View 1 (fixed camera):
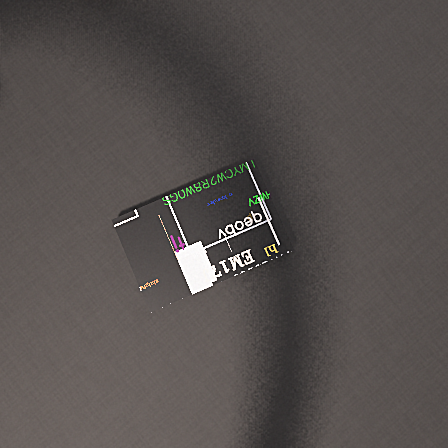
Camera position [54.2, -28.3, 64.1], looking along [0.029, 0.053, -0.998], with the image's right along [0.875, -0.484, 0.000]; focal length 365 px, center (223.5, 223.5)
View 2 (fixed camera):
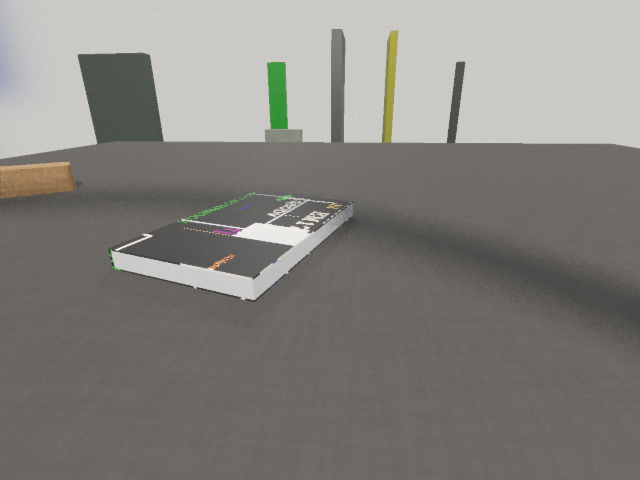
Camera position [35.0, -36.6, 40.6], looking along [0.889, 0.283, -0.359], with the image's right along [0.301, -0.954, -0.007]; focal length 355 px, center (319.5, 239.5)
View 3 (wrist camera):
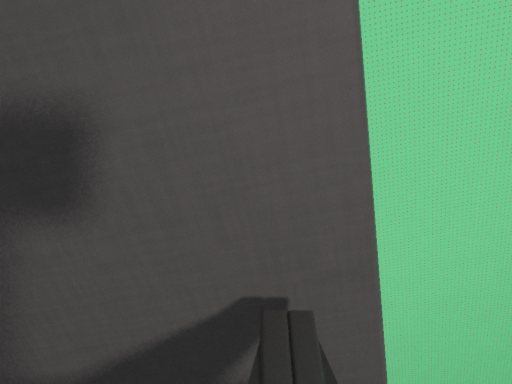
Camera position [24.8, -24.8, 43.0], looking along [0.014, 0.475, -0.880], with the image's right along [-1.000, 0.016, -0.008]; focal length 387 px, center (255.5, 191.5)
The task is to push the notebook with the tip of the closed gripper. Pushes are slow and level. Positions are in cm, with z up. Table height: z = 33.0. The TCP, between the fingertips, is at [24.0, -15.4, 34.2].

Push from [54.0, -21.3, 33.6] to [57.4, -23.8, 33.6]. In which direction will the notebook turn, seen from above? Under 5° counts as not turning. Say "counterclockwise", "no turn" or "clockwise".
clockwise
